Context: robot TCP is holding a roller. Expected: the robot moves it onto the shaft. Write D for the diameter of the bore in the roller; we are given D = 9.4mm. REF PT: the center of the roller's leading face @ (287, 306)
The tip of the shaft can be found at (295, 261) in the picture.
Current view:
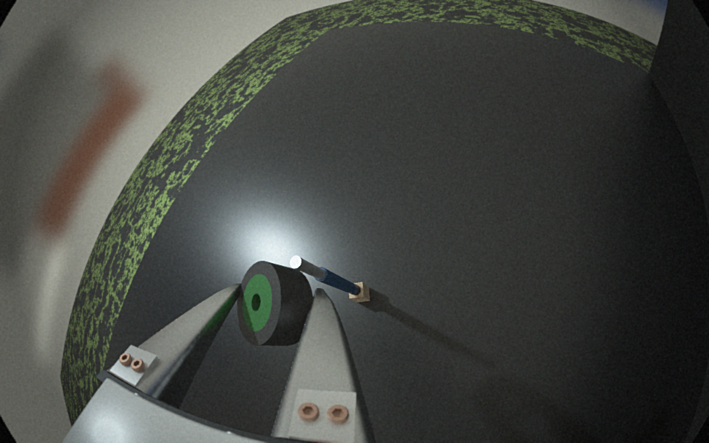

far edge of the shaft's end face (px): (290, 260)
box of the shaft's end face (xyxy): [290, 255, 301, 268]
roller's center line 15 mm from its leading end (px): (265, 303)
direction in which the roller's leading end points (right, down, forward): [0.61, 0.31, 0.73]
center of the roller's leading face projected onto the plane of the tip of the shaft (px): (294, 307)
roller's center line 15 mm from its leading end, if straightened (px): (272, 303)
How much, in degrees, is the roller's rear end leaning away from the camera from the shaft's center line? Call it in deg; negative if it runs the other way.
19
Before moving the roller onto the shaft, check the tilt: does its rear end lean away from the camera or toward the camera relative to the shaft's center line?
away
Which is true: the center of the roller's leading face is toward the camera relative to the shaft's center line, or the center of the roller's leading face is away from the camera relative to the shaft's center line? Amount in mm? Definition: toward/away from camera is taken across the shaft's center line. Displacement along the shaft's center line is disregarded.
9.1 mm toward
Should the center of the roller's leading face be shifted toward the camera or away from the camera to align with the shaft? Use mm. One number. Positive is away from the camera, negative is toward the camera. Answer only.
9.1
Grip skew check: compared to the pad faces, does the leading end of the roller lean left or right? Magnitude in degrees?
35° right
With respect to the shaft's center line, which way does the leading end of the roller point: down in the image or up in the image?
up
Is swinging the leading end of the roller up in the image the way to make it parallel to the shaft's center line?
no
